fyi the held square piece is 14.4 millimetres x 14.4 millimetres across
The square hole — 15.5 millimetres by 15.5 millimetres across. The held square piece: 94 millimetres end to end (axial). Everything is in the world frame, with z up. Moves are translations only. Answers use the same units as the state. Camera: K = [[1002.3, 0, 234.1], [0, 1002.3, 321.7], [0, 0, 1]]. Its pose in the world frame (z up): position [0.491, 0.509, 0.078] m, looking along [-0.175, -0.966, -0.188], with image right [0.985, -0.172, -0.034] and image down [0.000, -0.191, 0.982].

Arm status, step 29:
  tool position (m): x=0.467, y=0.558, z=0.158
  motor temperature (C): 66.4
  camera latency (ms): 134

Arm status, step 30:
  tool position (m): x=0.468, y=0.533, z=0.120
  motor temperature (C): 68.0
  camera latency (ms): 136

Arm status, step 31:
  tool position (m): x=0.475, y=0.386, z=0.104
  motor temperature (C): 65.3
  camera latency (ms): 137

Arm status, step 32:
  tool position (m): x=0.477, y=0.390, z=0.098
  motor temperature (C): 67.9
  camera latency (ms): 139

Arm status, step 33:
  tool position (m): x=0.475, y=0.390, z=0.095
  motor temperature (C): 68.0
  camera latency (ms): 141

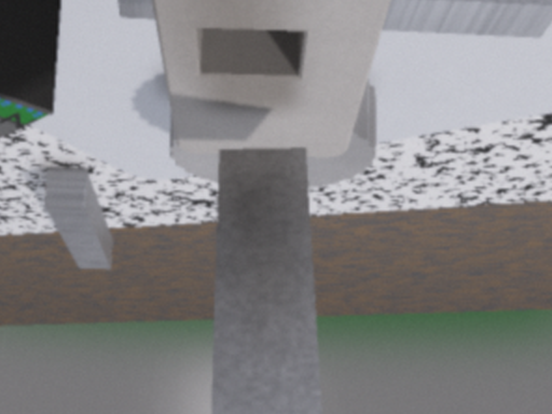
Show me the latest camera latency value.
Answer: 141 ms
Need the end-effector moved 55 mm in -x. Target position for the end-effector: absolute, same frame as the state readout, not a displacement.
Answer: x=0.420, y=0.390, z=0.095
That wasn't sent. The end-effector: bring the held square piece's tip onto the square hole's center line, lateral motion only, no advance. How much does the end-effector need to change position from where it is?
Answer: x=0.001, y=0.023, z=0.000
